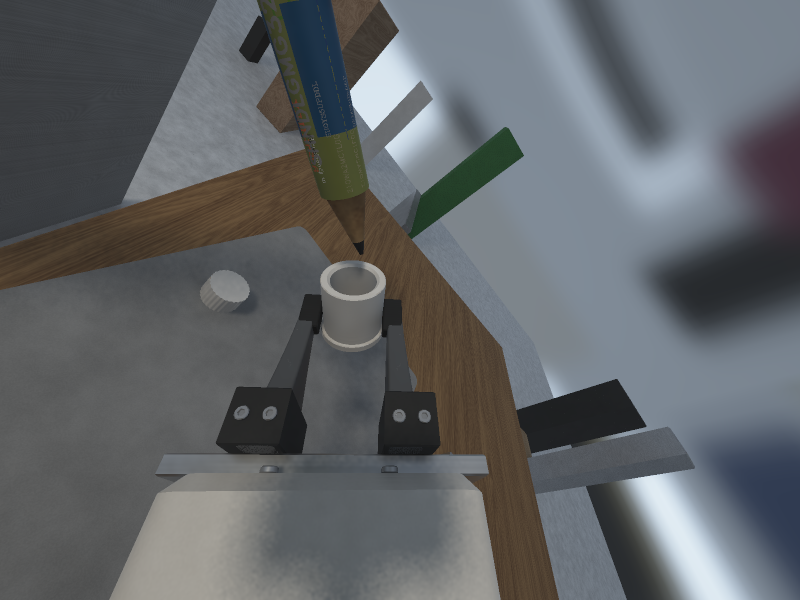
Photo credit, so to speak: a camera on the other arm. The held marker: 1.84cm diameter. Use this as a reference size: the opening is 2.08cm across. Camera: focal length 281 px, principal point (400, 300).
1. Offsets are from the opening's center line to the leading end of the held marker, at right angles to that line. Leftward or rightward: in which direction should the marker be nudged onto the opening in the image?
Leftward

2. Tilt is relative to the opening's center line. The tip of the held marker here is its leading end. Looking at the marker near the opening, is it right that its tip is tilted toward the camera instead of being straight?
Yes

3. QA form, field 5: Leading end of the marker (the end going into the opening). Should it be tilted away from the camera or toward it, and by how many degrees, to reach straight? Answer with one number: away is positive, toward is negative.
1.7°

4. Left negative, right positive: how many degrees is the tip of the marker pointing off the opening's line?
14.6°

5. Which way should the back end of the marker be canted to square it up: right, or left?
It should be canted right.

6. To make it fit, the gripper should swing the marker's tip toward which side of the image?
Left

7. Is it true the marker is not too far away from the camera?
No

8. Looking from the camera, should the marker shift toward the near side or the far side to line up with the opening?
Near side
